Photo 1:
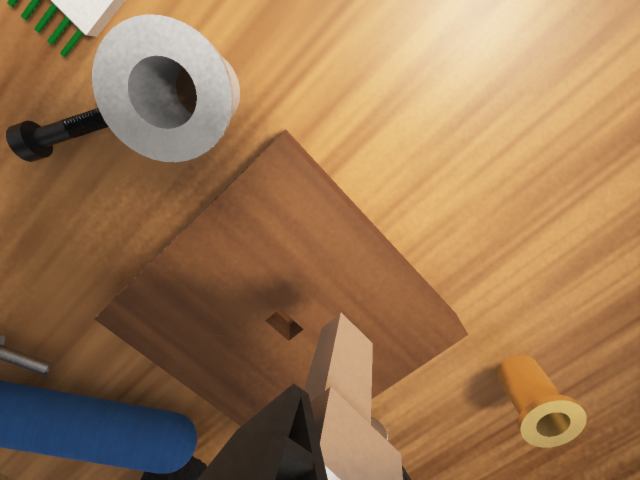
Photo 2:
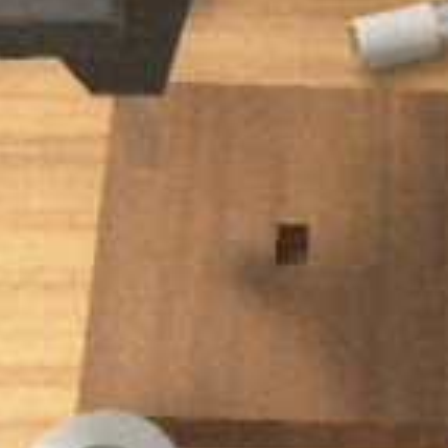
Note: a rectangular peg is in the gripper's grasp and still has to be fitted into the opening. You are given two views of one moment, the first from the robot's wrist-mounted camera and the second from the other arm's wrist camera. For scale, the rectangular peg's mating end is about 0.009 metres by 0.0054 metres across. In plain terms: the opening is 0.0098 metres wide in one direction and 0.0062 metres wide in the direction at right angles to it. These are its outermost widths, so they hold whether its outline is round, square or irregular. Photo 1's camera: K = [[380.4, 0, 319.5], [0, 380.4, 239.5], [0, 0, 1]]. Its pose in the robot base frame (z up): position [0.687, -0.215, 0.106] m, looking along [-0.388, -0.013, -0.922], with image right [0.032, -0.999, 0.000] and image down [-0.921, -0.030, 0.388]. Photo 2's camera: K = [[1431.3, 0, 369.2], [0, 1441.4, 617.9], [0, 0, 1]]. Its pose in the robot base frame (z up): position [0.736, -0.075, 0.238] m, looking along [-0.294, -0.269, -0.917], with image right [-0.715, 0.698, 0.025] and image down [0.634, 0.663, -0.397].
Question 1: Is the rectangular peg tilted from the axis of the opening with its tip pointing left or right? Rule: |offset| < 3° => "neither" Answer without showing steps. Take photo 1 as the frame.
Right

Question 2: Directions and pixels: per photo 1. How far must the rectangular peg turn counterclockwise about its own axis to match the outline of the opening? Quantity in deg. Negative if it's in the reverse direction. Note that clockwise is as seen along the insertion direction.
-3

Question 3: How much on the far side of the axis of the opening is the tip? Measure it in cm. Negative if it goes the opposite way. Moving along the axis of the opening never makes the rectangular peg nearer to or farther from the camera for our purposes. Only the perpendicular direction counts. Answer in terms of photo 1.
-1.97

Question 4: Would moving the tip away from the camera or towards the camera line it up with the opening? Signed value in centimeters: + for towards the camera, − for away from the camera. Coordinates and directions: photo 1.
-1.97

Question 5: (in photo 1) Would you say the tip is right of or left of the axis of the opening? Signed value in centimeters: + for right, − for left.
1.50

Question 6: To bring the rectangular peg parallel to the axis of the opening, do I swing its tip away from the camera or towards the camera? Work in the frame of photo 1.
Towards

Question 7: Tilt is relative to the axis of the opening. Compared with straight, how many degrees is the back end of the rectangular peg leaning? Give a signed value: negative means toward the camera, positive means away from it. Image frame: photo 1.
-7°
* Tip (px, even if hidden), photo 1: (347, 334)
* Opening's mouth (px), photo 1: (284, 325)
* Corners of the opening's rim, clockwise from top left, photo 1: (265, 320), (280, 308), (303, 329), (288, 341)
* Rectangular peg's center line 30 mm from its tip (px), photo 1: (329, 455)
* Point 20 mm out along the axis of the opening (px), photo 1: (277, 373)
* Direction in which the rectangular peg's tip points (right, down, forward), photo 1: [0.14, -0.27, 0.95]
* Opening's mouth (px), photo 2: (292, 244)
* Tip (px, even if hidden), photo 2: (144, 143)
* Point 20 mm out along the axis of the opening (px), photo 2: (289, 173)
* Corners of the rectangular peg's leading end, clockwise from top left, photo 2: (131, 122), (157, 122), (157, 165), (131, 165)
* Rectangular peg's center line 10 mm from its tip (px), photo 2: (137, 111)
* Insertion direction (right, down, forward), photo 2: [-0.02, 0.40, 0.92]
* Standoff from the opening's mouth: 3.00 cm
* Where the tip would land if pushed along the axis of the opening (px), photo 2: (163, 254)
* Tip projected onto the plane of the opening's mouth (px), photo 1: (340, 267)

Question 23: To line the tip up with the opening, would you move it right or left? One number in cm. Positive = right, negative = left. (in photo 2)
2.47

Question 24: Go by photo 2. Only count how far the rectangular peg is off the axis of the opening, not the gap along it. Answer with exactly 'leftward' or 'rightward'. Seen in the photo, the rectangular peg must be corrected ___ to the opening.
rightward
